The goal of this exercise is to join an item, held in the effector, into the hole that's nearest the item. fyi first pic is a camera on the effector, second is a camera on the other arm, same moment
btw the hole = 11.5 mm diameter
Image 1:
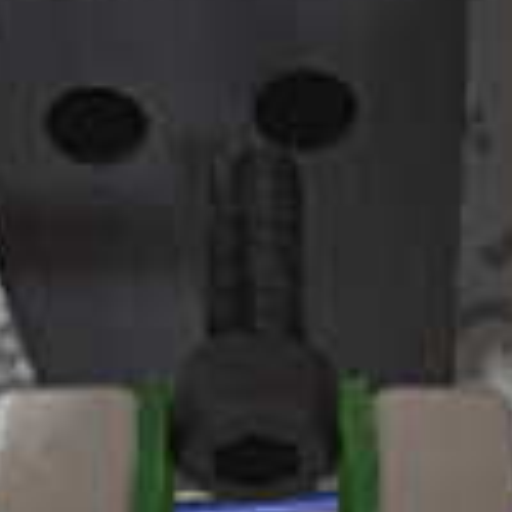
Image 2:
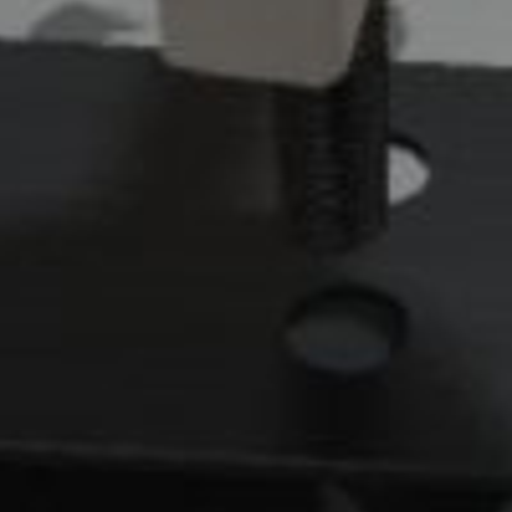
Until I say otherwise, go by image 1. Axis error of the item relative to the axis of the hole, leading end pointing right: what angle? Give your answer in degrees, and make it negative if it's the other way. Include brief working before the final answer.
Leading end at (255, 175)
30 mm back along its center line: (255, 401)
If it were straight, that would be at (255, 401)
The difference has a component of 0.0 px right
At about 10.85 px/mm, that's 0.0 / 10.85 = 0.0 mm
Its rear end leans asin(0.0 / 30) = 0° that way
=> 0
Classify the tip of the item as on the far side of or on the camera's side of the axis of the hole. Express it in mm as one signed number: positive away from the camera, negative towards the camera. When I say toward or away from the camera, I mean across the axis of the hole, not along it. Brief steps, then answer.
Image 1: leading end at (255, 175), hole at (305, 112)
Image 2: leading end at (334, 221), hole at (348, 326)
Let g be the gap along the axis, d the offset away from image 1's camera, and s the offset to the right in image 1
s ≈ -5.4 mm
In image 1 it looks 6.3 mm out along the axis: 0.65 g + 0.76 d + 0.02 s = 6.3
In image 2 it looks -1.0 mm across the axis (right is positive): -0.98 d - 0.18 s = -1.0
Solving: g = 7.5 mm, d = 2.0 mm
=> +2.0
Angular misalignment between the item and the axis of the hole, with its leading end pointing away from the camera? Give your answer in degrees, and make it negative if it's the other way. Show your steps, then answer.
Leading end at (255, 175)
30 mm back along its center line: (255, 401)
If it were straight, that would be at (255, 401)
The difference has a component of 0.0 px towards the camera
At about 6.59 px/mm, that's 0.0 / 6.59 = 0.0 mm
Its rear end leans asin(0.0 / 30) = 0° that way
=> 0
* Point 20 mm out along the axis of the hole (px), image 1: (309, 247)
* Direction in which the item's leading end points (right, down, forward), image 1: [0.00, -0.80, 0.60]
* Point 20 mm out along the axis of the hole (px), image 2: (343, 151)
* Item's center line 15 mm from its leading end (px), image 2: (330, 85)
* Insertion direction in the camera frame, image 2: [-0.04, 0.67, 0.74]
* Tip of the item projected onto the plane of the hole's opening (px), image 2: (336, 284)
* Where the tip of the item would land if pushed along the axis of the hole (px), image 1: (255, 127)
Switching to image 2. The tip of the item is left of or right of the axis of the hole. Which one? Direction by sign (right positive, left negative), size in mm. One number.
-0.9
